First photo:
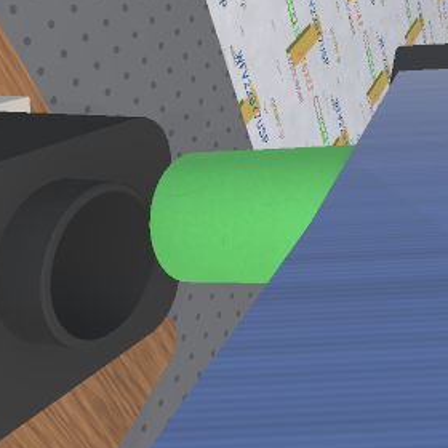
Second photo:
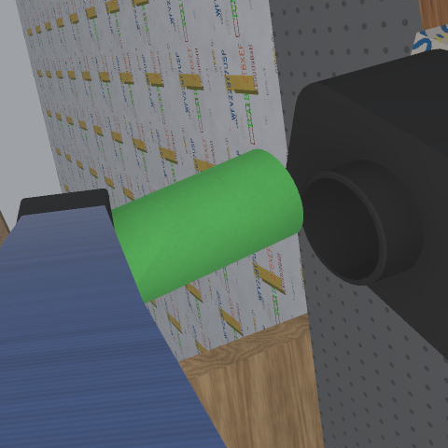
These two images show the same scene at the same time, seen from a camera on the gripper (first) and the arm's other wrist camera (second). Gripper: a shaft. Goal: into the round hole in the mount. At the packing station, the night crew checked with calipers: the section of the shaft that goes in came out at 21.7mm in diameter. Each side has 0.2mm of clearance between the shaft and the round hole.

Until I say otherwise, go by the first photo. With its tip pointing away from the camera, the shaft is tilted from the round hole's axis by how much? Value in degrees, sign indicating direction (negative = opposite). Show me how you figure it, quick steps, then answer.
Tip at (194, 216)
20 mm back along its center line: (295, 214)
If it were straight, that would be at (298, 224)
The difference has a component of 4.3 px closer to the camera
At about 2.9 px/mm, that's 4.3 / 2.9 = 1.5 mm
Its tail end leans asin(1.5 / 20) = 4° that way, so its tip points farther from the camera
Final answer: +4
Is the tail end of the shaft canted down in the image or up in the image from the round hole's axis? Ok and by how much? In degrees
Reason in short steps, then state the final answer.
Tip at (194, 216)
20 mm back along its center line: (295, 214)
If it were straight, that would be at (298, 224)
The difference has a component of 9.6 px up in the image
At about 6.28 px/mm, that's 9.6 / 6.28 = 1.5 mm
Its tail end leans asin(1.5 / 20) = 4° that way, so its tip points down in the image
Final answer: 4° up
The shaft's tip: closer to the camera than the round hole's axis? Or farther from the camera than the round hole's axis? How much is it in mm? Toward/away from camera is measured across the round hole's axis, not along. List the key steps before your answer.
The first photo: tip at (194, 216), round hole at (106, 263)
The second photo: tip at (271, 192), round hole at (337, 228)
Let g be the gap along the axis, d the offset away from the first photo's camera, and s the offset downward in the first photo
s ≈ -8.6 mm
In the first photo it looks 12.1 mm out along the axis: 0.78 g + 0.63 d + 0.02 s = 12.1
In the second photo it looks -12.7 mm across the axis (down is positive): -0.96 d - 0.27 s = -12.7
Solving: g = 3.1 mm, d = 15.6 mm
Final answer: 15.6 mm farther
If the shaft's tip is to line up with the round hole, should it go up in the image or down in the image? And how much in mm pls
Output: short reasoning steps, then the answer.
Tip at (194, 216), round hole at (106, 263)
Gap along the axis ≈ 3.2 mm
Pushed straight in, it lands at (178, 214)
Its miss has a component of 55.3 px up in the image
Scale that way ≈ 6.42 px/mm
Offset = 55.3 / 6.42 = 8.6 mm
Final answer: 8.6 mm down
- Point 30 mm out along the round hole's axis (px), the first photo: (281, 282)
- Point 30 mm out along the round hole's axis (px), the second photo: (209, 273)
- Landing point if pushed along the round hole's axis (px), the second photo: (283, 188)
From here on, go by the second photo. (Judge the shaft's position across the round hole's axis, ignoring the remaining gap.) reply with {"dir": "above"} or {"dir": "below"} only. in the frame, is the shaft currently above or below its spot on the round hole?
{"dir": "above"}
